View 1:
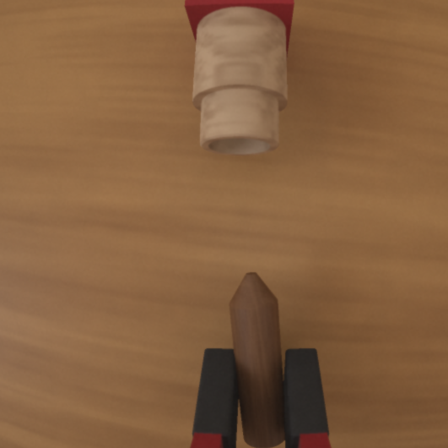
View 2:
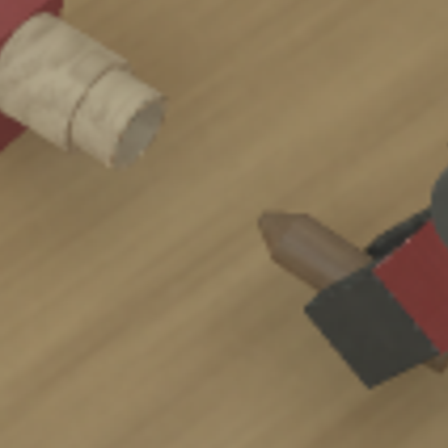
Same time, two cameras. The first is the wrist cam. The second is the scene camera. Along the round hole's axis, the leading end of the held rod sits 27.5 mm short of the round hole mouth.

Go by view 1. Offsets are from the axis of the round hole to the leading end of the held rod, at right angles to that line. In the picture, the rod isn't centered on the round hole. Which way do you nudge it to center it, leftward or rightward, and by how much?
Leftward, 3 mm

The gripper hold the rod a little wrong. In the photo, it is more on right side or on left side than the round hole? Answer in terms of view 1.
Right side

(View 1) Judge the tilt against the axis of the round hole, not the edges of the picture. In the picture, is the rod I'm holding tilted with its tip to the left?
Yes

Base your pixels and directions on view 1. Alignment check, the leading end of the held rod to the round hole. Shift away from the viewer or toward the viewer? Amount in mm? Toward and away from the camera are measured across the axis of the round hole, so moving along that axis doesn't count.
6 mm toward

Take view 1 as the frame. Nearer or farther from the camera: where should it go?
nearer

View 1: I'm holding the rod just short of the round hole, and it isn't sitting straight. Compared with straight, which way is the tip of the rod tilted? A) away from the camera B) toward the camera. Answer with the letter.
B

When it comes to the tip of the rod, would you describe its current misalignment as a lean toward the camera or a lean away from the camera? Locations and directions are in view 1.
Toward

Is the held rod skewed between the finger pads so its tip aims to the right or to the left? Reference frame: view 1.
Left
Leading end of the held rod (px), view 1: (251, 273)
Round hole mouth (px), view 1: (239, 146)
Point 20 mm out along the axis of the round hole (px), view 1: (238, 239)
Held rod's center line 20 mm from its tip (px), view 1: (257, 354)
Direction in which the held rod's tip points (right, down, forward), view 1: [-0.07, -1.00, -0.06]
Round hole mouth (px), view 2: (140, 132)
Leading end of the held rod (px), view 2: (260, 217)
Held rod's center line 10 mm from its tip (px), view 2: (303, 246)
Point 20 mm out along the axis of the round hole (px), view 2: (223, 184)
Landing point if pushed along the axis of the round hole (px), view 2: (145, 146)
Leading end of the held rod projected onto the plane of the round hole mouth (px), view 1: (251, 153)

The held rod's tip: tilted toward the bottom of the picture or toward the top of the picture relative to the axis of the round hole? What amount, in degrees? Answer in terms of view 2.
2° up

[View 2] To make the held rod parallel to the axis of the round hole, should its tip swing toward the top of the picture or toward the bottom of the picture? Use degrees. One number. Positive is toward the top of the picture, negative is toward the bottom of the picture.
-2
